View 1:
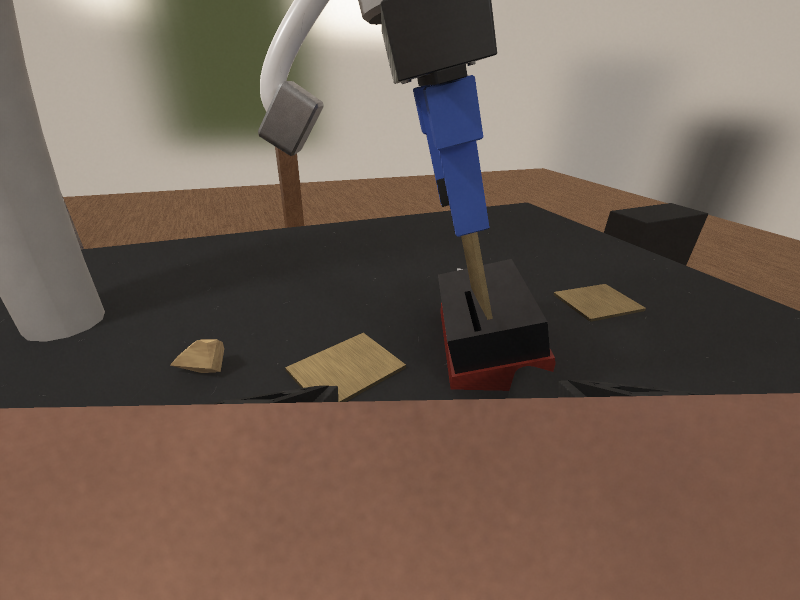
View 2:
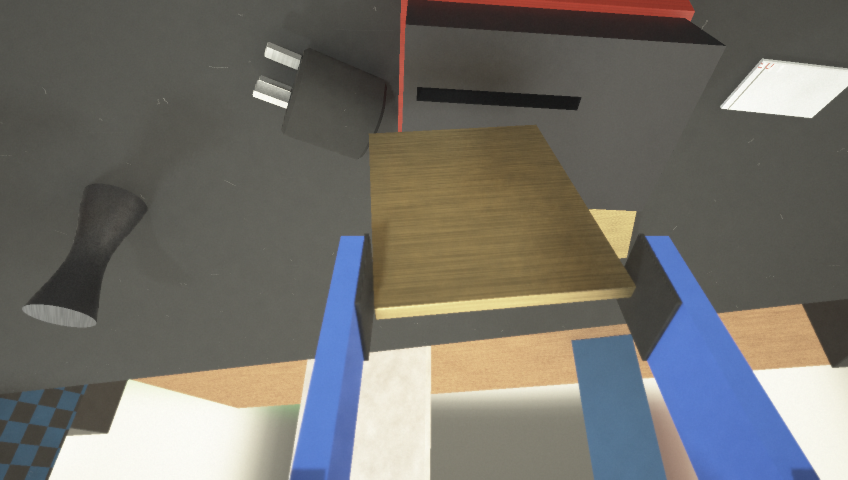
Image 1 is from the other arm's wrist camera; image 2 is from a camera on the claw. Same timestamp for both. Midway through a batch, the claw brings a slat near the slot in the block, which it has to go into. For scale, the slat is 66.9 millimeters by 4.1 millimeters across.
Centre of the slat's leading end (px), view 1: (480,301)
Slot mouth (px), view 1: (472,309)
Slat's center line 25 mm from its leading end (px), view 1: (475,274)
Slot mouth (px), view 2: (498,98)
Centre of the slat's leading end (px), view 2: (453,133)
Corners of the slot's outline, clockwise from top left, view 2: (417,86), (581,96), (577,110), (416,100)
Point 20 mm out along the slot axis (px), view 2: (505,121)
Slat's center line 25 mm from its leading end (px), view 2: (464,168)
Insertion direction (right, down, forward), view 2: [0.00, -0.67, 0.74]
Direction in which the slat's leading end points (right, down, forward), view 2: [-0.11, -0.67, 0.73]
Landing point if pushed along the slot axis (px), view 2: (451,112)
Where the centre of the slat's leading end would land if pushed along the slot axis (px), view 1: (484,319)

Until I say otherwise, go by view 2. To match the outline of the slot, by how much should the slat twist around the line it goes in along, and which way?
Clockwise, 4°.

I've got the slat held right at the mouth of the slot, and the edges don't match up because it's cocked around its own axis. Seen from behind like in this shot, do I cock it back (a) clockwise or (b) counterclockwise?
a

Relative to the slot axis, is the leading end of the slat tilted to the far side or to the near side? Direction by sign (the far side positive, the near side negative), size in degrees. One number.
-2

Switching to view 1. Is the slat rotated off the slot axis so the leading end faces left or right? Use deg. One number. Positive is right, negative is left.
1
